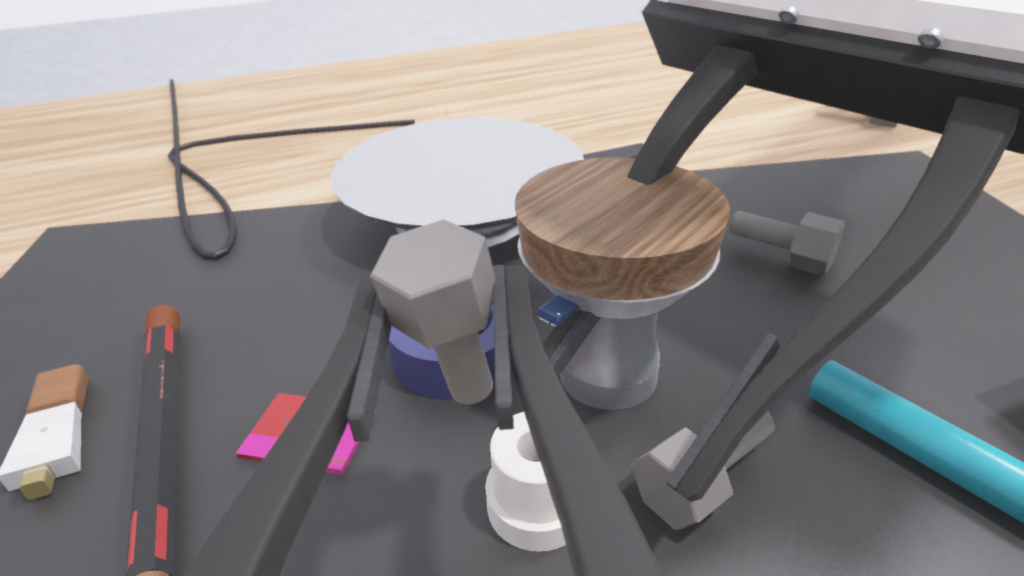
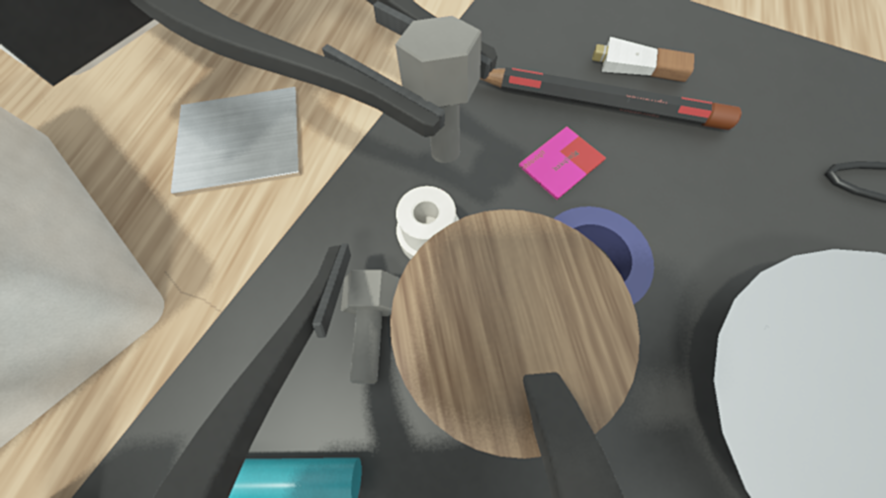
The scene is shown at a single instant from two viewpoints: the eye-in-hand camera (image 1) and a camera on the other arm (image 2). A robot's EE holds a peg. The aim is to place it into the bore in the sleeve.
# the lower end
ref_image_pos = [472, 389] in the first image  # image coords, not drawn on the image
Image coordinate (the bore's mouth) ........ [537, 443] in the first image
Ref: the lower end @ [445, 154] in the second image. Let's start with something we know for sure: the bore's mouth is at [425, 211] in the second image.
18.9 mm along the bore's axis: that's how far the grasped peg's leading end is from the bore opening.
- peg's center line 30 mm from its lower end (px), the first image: [439, 290]
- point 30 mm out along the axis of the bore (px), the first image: [535, 346]
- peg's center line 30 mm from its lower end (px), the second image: [440, 70]
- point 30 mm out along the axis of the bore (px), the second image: [418, 164]
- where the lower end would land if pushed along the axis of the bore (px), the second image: [447, 184]
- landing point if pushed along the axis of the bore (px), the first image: [478, 447]
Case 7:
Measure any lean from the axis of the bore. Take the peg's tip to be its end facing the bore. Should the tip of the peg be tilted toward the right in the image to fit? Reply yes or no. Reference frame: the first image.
no
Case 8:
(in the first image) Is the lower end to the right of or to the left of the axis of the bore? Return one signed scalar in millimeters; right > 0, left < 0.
-14
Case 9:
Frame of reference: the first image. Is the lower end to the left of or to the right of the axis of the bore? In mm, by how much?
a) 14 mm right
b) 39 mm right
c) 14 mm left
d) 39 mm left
c
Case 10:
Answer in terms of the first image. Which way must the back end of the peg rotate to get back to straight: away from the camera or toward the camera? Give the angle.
Away from the camera, 7.2°
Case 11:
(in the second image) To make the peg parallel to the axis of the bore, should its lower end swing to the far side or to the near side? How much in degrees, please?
far side, 10.6°
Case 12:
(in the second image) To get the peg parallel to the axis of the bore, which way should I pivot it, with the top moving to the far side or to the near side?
near side
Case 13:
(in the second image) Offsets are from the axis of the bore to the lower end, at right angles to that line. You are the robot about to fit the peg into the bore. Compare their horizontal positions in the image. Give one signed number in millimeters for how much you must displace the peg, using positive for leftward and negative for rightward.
+9 mm
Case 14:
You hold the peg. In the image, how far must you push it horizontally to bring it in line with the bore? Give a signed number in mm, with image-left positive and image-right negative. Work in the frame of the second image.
+9 mm
